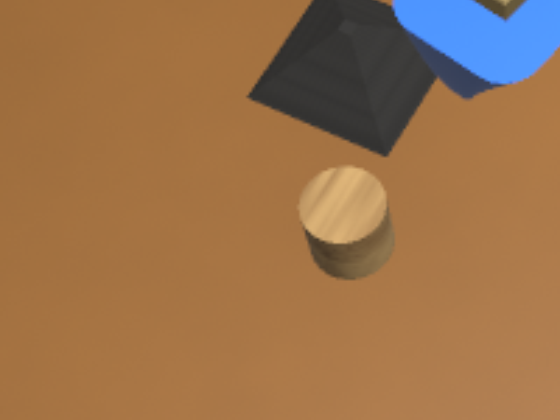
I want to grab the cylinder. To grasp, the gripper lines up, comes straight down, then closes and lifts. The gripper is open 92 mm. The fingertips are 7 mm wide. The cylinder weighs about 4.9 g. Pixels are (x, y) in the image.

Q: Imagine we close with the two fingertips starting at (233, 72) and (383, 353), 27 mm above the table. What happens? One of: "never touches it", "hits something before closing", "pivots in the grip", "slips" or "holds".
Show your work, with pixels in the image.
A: Way in: clear.
Between the pads: nothing. They close 7 mm short of it.
Answer: never touches it
